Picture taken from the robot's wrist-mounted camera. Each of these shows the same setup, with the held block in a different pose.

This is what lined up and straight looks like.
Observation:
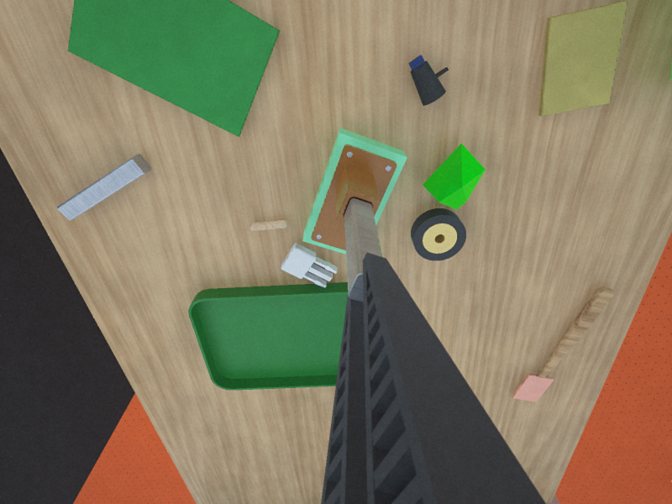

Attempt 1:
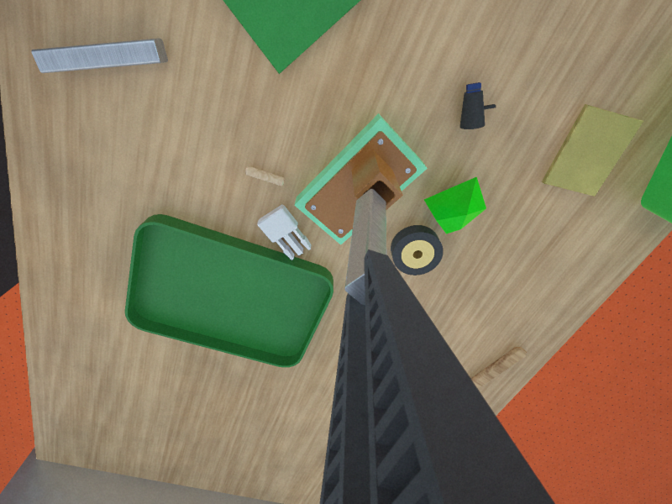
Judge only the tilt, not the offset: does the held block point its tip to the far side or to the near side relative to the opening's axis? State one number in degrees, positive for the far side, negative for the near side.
-3

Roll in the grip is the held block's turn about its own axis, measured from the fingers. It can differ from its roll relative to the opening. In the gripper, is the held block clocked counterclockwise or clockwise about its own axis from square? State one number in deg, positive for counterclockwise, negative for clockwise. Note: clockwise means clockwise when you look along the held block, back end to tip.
-26
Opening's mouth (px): (378,195)
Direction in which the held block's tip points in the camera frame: [0.11, -0.57, 0.81]

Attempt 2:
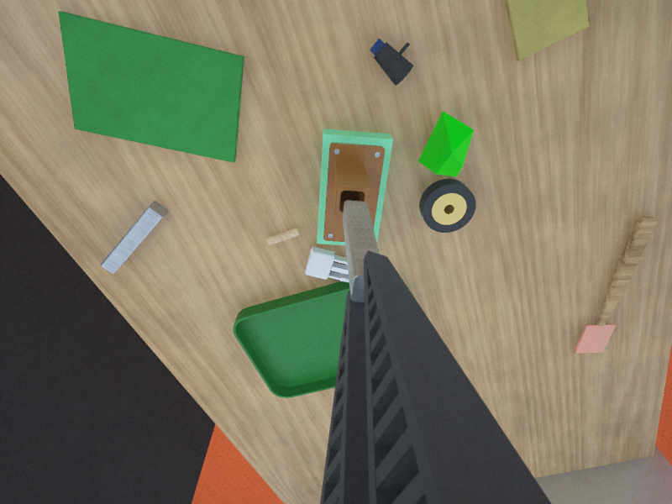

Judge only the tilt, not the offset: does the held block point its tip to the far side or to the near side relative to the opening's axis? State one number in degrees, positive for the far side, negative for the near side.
0

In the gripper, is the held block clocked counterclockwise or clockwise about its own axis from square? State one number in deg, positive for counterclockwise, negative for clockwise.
14
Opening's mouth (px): (351,202)
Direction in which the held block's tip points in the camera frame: [-0.03, -0.51, 0.86]
